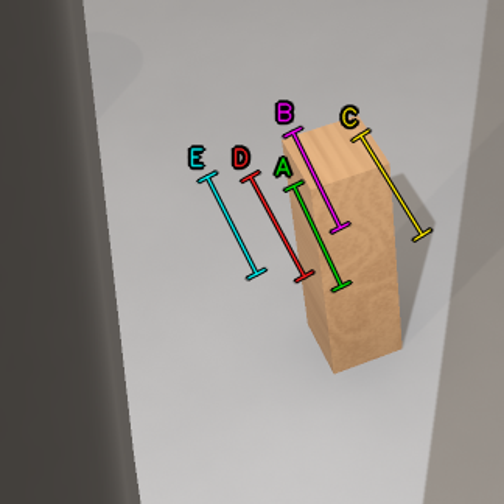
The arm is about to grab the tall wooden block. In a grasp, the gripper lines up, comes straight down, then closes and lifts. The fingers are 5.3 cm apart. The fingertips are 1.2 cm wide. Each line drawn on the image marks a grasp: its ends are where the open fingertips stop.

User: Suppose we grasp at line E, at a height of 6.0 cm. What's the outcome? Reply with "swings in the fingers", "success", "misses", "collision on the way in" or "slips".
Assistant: misses
